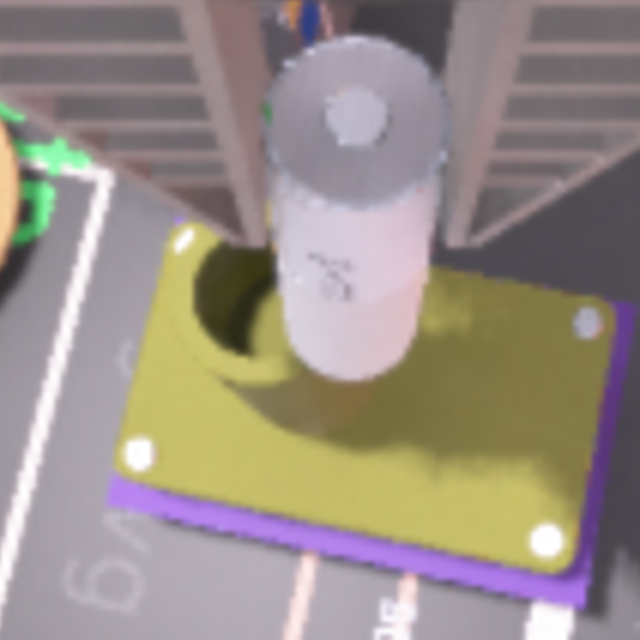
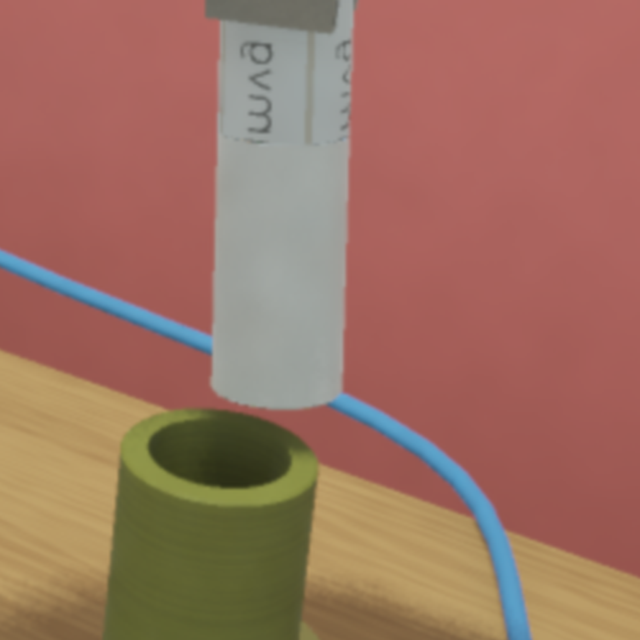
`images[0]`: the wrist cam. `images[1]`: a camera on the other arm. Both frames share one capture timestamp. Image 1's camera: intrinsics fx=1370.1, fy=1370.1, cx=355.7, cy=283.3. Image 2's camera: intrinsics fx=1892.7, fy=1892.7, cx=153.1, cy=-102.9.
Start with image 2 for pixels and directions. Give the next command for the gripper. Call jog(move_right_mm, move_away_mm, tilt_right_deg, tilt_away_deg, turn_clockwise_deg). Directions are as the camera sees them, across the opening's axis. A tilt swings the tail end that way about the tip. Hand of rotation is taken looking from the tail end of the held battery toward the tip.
jog(-6.8, -12.8, 5, -6, 0)
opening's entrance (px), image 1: (258, 291)
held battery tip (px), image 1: (350, 317)
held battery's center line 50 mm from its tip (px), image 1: (355, 181)
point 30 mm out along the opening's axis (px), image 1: (222, 239)
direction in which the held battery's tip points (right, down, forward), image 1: [-0.01, 0.31, 0.95]
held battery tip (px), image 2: (276, 388)
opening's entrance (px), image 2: (219, 452)
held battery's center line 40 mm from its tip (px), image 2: (284, 107)
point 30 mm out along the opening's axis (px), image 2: (241, 242)
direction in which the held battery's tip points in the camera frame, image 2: [-0.02, 1.00, 0.08]
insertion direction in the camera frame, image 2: [-0.09, 0.98, 0.19]
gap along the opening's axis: 4 mm
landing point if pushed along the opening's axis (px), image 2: (273, 416)
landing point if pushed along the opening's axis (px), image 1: (353, 322)
